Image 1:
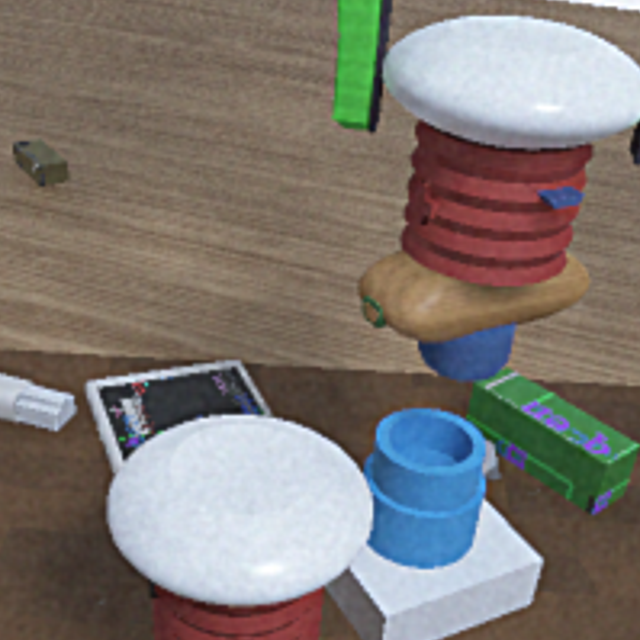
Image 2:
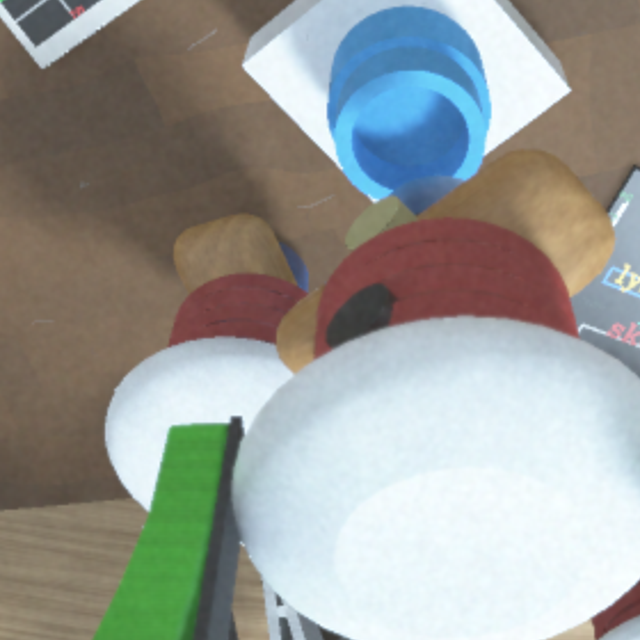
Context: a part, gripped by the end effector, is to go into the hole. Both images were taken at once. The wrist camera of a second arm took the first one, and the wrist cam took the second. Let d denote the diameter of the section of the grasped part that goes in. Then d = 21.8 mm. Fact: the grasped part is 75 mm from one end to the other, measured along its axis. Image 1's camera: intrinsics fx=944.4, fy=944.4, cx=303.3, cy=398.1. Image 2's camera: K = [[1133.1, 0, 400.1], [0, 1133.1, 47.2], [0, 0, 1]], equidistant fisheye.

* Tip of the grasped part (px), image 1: [461, 359]
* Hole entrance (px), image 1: [431, 440]
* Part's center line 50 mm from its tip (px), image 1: [499, 156]
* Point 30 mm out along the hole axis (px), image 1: [448, 340]
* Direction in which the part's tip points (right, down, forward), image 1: [-0.07, 0.82, 0.56]
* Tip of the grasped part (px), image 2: [436, 225]
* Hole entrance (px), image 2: [410, 140]
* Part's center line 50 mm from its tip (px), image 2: [452, 419]
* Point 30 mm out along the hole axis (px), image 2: [414, 221]
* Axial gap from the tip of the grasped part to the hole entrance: 26.9 mm
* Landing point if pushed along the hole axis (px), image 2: [430, 153]
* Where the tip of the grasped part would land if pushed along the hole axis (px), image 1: [444, 449]
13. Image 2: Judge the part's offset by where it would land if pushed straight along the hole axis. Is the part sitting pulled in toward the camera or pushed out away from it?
Pushed out away from the camera, 2.9 mm.
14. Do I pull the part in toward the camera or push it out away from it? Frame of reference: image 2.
Pull it in toward the camera, 2.9 mm.
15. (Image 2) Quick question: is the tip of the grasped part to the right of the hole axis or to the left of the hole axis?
Right
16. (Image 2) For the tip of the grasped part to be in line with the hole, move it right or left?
Left
